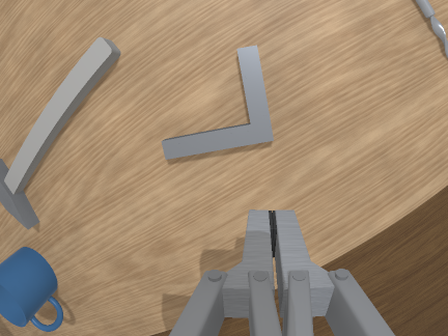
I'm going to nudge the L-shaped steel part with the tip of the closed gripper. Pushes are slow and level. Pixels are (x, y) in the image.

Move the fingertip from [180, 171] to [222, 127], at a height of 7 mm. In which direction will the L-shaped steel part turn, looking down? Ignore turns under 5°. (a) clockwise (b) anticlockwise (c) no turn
a
